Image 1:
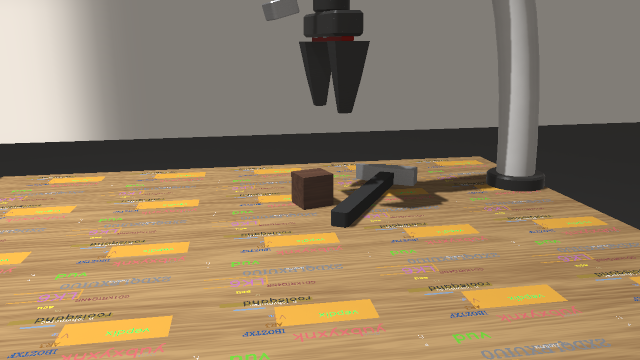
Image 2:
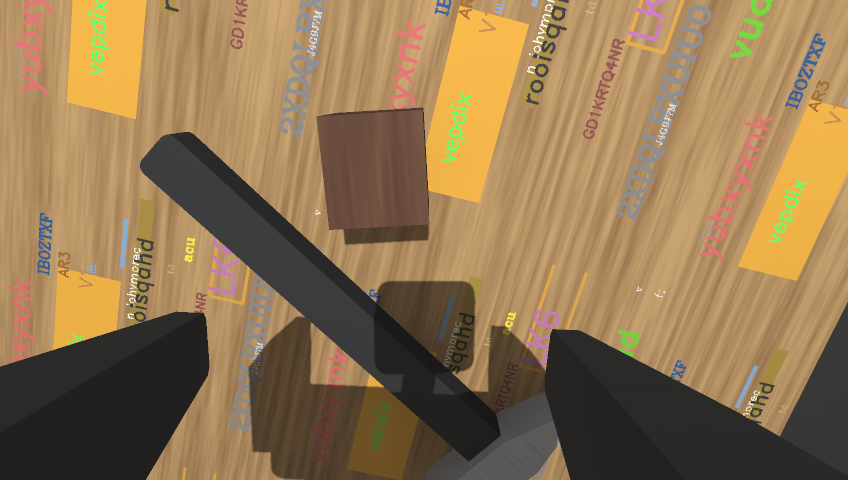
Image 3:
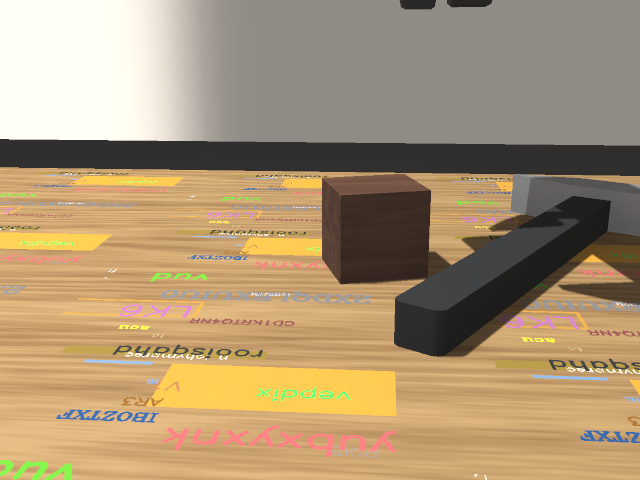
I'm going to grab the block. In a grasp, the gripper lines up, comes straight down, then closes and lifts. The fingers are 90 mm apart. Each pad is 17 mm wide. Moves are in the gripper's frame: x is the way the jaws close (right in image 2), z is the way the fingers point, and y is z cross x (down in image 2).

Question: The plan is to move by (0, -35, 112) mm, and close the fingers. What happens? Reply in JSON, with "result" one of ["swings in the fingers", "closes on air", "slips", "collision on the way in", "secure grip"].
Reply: {"result": "secure grip"}

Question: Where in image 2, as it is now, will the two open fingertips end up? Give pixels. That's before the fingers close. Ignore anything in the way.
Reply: (303, 160) and (500, 169)
